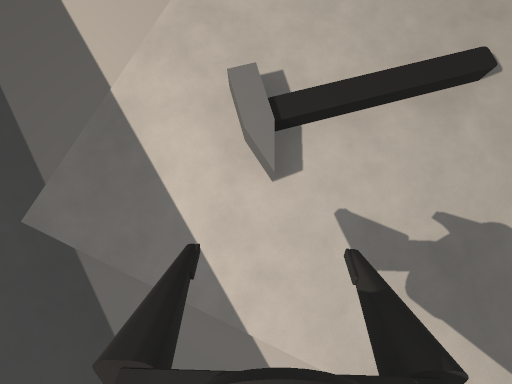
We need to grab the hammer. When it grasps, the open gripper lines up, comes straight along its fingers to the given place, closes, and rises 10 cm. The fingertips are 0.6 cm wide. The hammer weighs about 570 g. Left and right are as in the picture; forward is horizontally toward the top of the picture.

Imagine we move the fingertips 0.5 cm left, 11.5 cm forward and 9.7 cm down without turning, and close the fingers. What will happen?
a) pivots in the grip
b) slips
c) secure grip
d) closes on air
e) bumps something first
c
